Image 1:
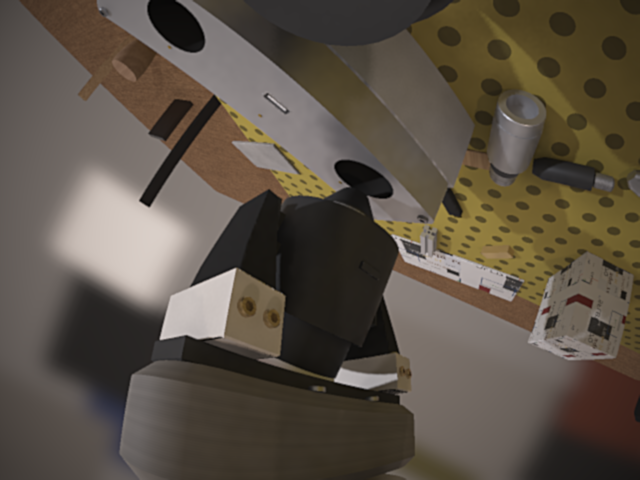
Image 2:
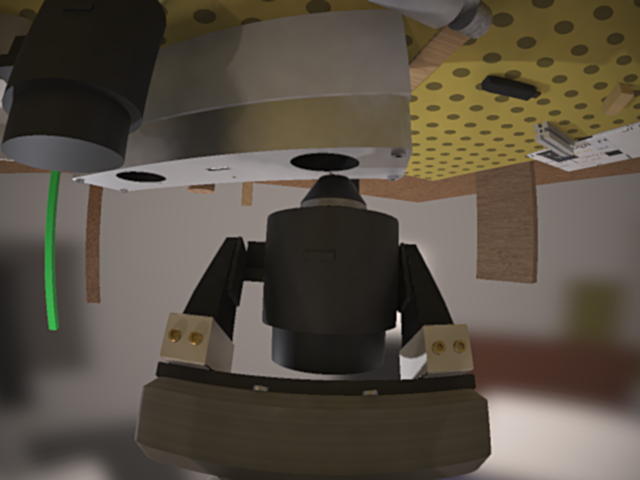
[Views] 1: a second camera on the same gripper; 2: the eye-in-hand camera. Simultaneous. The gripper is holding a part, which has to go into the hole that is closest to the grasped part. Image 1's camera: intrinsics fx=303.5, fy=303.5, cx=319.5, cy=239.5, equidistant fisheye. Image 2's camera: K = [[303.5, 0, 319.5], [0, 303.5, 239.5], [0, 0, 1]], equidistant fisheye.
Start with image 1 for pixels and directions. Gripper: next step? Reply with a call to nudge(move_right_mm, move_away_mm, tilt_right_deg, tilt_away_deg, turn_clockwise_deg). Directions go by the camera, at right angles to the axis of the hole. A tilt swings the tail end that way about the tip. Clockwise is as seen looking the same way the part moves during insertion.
nudge(-0.1, -6.5, -4, 5, 0)
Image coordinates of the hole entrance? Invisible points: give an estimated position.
(363, 180)
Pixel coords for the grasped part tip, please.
(355, 195)
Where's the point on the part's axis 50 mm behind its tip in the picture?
(312, 290)
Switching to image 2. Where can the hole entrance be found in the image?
(324, 163)
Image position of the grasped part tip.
(334, 179)
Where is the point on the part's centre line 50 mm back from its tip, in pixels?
(330, 290)
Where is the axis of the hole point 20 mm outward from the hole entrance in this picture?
(323, 207)
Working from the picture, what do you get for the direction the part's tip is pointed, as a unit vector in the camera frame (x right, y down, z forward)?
[0.04, -0.99, 0.14]
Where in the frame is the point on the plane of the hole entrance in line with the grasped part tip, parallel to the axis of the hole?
(334, 166)
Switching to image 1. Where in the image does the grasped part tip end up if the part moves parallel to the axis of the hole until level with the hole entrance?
(360, 185)
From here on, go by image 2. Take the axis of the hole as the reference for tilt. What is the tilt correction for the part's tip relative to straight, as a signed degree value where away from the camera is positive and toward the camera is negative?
-6°
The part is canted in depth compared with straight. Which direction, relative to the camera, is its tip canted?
Away from the camera
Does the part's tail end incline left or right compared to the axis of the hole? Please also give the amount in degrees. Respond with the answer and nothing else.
left, 1°
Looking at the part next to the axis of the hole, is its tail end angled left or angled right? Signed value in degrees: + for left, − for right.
1
